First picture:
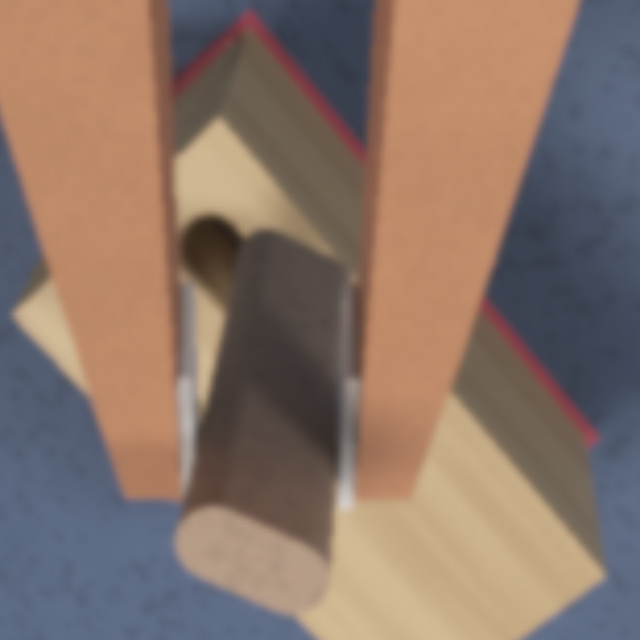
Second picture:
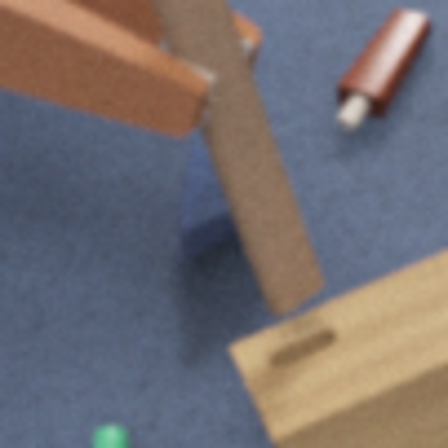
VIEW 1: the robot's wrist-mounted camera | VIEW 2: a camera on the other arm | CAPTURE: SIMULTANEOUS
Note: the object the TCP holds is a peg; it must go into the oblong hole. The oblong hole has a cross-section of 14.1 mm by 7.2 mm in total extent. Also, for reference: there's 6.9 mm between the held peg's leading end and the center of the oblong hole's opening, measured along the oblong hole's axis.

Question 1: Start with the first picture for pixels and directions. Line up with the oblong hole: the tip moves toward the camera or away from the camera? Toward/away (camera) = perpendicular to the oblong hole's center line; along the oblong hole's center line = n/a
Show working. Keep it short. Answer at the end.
The first picture: tip at (295, 271), oblong hole at (231, 271)
The second picture: tip at (297, 295), oblong hole at (302, 346)
Let g be the gap along the axis, d the offset away from the first picture's camera, and s the offset to the right in the first picture
s ≈ 7.0 mm
In the first picture it looks -1.9 mm out along the axis: 0.31 g + 0.95 d - 0.04 s = -1.9
In the second picture it looks 10.0 mm out along the axis: 0.81 g - 0.45 d + 0.39 s = 10.0
Solving: g = 6.8 mm, d = -3.9 mm
Answer: away
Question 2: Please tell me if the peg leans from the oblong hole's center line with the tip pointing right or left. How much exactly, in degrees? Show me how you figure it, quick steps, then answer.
Tip at (295, 271)
50 mm back along its center line: (269, 447)
If it were straight, that would be at (264, 448)
The difference has a component of 4.5 px right
At about 10.92 px/mm, that's 4.5 / 10.92 = 0.4 mm
Its tail end leans asin(0.4 / 50) = 0° that way
Answer: 0°
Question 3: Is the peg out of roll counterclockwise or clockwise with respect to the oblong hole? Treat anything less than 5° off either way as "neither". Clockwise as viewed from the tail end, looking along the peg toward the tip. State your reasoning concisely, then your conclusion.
Across its tip, its midline runs from (241, 245) to (348, 297)
Matched to the oblong hole, that would run from (255, 225) to (334, 316)
So it's rolled about 23° counterclockwise
Answer: counterclockwise
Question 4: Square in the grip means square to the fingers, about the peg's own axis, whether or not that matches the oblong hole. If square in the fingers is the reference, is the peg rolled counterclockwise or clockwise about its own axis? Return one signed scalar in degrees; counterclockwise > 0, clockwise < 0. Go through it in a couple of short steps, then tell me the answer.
Across its tip, its midline runs from (241, 245) to (348, 297)
Square in the fingers, that would run from (236, 270) to (354, 272)
So it's rolled about 24° clockwise
Answer: -24
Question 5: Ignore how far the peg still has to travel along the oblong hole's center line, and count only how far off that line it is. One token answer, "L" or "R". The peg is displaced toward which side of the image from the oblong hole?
R
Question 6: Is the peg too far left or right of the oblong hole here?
right
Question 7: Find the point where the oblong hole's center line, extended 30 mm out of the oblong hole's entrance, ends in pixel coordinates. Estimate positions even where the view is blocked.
(208, 366)
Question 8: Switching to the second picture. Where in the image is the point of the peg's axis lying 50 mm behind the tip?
(218, 80)
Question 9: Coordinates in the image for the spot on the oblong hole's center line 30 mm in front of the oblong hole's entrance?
(255, 225)
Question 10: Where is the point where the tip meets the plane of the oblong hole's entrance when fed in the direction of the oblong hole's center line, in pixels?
(306, 321)
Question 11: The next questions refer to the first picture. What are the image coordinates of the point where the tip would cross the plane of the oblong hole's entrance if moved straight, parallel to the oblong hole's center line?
(298, 251)
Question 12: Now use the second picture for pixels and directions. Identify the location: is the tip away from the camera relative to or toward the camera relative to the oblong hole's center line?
away
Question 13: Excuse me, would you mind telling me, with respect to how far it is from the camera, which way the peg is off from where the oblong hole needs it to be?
Too far from the camera
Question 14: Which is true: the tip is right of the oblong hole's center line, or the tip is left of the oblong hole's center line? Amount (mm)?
right, 2.7 mm
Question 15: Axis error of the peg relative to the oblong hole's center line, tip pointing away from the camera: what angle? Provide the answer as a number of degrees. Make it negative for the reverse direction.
0
